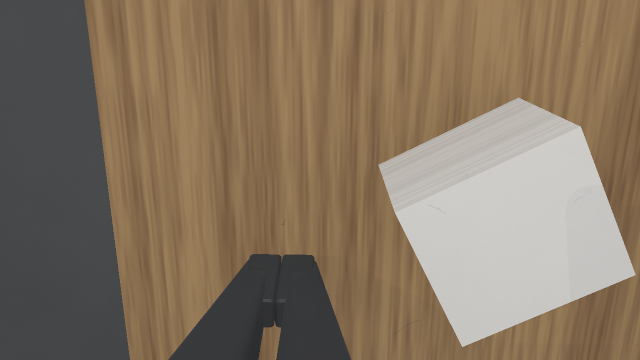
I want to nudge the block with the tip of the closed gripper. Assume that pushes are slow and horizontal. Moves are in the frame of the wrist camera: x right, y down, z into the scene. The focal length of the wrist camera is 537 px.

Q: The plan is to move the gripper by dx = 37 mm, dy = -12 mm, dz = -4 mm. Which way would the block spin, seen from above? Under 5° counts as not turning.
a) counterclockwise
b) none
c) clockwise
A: b
